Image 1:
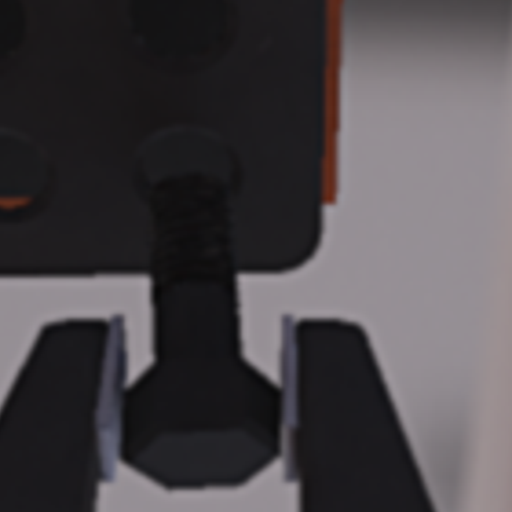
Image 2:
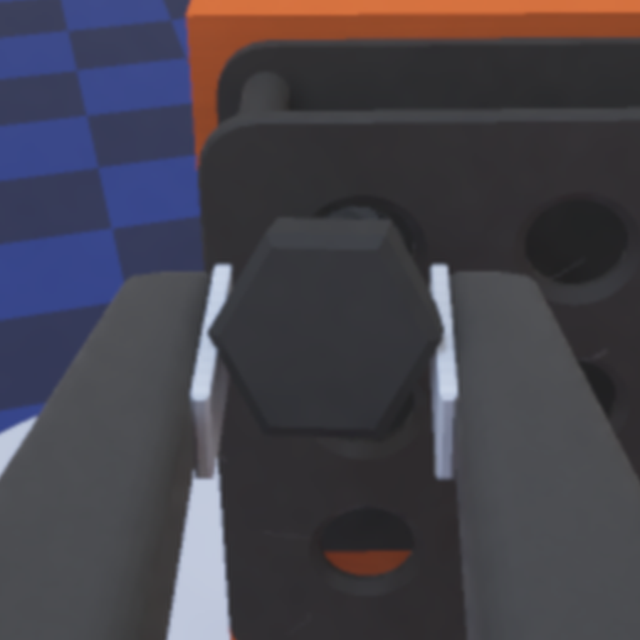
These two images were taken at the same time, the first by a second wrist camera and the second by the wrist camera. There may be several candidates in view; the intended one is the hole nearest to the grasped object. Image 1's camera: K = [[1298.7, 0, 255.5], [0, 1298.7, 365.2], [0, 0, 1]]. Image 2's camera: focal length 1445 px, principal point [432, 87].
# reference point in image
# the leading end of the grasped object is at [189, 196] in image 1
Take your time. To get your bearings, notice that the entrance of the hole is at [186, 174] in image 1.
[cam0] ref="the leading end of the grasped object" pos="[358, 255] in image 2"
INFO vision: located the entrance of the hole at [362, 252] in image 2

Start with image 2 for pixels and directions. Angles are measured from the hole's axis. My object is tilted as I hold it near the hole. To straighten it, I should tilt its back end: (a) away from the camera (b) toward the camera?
a

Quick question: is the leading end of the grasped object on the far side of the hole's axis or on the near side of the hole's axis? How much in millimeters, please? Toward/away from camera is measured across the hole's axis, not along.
near side, 1.3 mm

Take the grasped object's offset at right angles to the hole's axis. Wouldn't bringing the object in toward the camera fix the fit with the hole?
No

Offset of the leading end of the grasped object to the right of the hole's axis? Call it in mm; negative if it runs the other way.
-0.4

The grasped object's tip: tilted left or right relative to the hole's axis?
right

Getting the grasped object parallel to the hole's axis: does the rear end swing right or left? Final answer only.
right
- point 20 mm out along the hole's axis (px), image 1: [179, 276]
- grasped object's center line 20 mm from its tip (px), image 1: [197, 345]
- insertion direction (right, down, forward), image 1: [0.00, -0.64, 0.77]
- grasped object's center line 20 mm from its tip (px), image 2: [339, 299]
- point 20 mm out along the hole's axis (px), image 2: [360, 370]
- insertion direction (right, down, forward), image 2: [-0.04, -0.41, 0.91]
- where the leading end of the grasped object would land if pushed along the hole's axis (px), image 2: [358, 241]
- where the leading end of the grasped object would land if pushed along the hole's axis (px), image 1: [190, 183]

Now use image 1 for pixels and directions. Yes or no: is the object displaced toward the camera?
No

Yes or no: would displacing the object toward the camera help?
Yes

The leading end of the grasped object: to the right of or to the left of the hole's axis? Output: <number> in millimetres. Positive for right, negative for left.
0.5

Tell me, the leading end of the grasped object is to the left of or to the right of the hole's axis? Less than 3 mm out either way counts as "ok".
ok

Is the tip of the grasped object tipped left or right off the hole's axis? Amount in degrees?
left, 5.7 degrees

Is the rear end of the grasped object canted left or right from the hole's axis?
right
